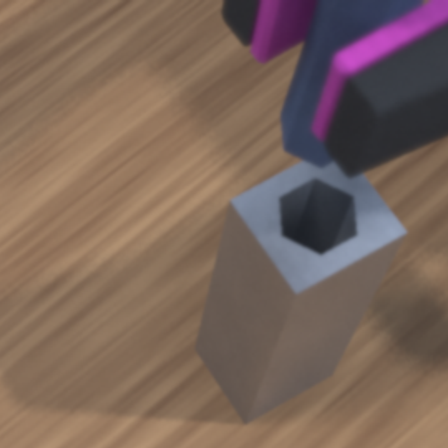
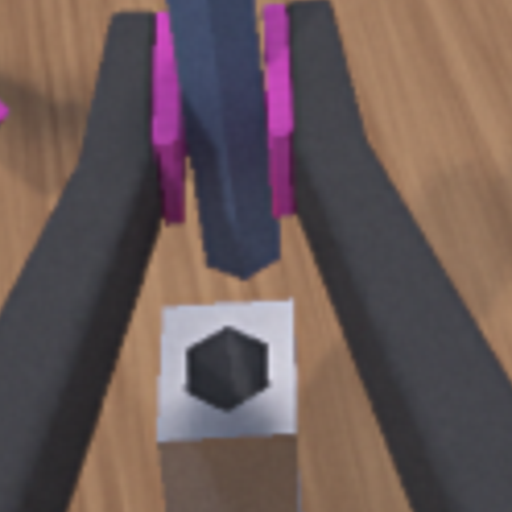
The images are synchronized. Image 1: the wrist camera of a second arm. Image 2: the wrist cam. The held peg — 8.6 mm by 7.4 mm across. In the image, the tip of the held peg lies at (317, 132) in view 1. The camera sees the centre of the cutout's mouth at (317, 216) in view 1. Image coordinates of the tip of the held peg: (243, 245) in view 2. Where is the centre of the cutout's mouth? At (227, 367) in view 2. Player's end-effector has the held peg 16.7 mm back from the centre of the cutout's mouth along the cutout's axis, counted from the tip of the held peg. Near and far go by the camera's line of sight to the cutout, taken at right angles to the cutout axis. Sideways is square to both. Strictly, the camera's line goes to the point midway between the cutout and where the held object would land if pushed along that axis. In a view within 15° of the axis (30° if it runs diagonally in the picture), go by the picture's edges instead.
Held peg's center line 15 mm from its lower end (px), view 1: (348, 52)
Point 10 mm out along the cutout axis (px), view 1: (334, 173)
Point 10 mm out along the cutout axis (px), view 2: (222, 306)
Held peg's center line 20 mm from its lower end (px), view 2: (225, 104)
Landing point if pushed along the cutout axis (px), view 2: (250, 349)
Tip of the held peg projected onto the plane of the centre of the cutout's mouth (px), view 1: (292, 207)

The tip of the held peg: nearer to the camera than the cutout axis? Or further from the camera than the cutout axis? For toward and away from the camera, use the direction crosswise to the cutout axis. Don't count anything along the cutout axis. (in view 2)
Further

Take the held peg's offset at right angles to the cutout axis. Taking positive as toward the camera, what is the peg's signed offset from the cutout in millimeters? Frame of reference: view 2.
-2 mm

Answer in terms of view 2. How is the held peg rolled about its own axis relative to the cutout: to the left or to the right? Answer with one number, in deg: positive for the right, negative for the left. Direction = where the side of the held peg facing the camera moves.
2
